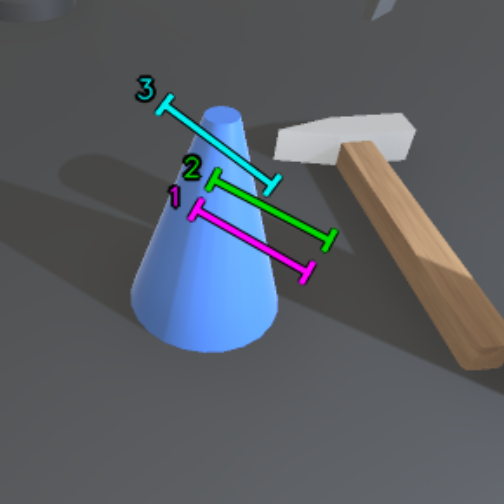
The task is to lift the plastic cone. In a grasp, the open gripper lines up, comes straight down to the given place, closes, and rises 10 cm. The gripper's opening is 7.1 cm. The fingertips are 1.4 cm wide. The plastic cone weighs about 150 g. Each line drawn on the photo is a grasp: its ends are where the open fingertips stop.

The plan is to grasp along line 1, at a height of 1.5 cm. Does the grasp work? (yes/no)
no
